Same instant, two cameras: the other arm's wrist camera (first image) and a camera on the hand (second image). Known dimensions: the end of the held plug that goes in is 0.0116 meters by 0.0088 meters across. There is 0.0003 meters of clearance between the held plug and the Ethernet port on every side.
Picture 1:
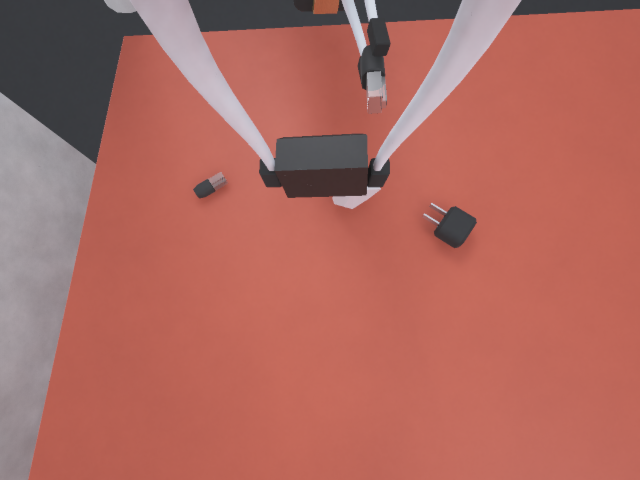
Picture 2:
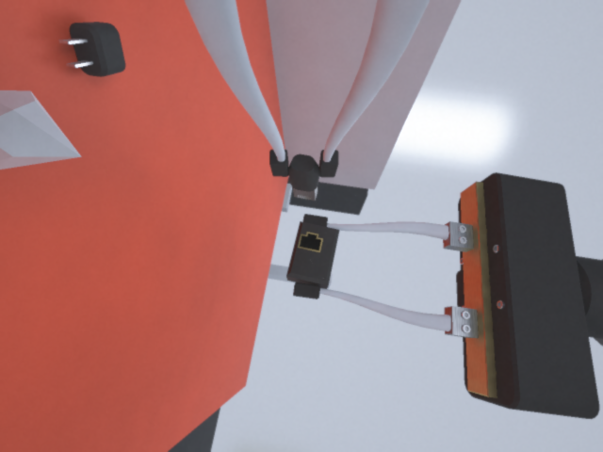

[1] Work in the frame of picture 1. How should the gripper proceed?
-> Tilt the held plug's rear end 2.5 degrees nearer to the camera, pivoting on its tip. Move the held plug 18 mm to the left and 7 mm nearer to the camera. Then slide it straight in.
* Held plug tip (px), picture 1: (375, 105)
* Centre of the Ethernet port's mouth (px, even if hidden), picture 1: (335, 153)
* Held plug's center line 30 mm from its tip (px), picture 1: (371, 57)
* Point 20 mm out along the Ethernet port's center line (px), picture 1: (335, 114)
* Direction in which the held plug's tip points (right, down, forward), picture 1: [0.01, 0.94, -0.33]
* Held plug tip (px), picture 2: (306, 193)
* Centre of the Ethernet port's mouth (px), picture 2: (310, 243)
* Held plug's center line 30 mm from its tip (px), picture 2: (303, 165)
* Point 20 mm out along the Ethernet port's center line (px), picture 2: (311, 232)
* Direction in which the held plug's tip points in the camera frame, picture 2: [0.06, 0.32, 0.95]
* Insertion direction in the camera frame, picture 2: [0.01, 0.34, 0.94]
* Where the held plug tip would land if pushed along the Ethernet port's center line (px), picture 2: (305, 213)
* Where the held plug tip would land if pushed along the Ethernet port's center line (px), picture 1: (377, 159)
